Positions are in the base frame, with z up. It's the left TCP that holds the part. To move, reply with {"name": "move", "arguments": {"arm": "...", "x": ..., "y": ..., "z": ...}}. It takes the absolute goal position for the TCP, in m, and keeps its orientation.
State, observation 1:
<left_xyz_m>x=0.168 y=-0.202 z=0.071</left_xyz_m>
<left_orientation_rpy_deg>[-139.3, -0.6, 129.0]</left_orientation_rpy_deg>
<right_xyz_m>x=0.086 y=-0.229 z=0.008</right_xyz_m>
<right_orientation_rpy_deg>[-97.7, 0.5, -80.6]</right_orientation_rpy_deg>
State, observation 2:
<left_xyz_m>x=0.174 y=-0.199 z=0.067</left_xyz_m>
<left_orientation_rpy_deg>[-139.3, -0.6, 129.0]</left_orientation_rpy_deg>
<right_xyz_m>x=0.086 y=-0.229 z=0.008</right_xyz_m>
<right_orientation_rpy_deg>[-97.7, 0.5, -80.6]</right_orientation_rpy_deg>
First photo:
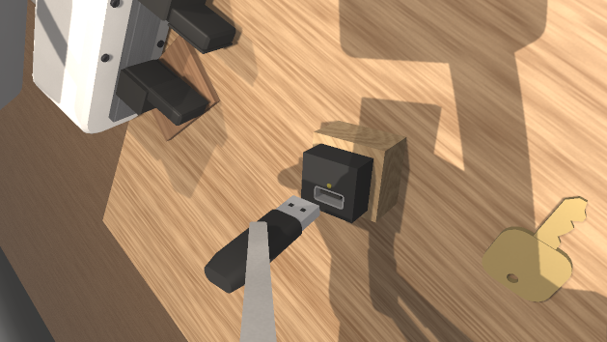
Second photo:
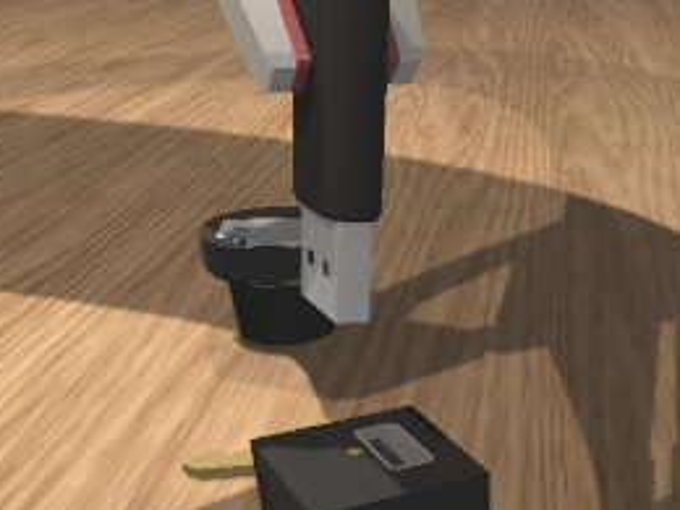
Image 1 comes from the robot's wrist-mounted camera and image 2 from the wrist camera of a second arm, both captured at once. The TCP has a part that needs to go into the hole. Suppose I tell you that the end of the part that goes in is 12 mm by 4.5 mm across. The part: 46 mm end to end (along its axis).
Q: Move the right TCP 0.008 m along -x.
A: {"name": "move", "arguments": {"arm": "right", "x": 0.078, "y": -0.229, "z": 0.008}}
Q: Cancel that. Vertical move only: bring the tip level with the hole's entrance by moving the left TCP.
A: {"name": "move", "arguments": {"arm": "left", "x": 0.174, "y": -0.199, "z": 0.048}}
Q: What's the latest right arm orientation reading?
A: [-97.7, 0.5, -80.6]
